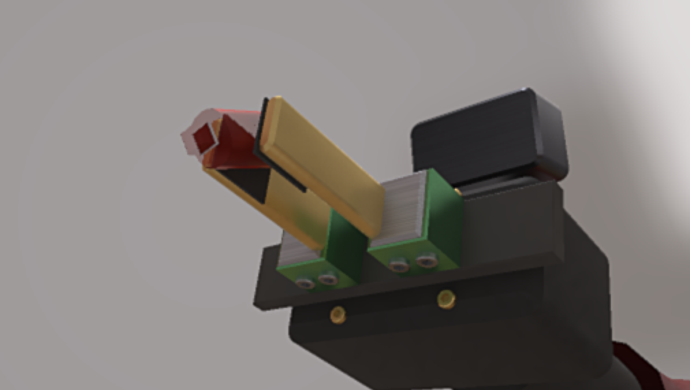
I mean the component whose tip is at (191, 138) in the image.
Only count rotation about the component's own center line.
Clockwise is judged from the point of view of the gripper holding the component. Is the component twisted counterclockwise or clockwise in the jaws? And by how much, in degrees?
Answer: clockwise, 14.2°
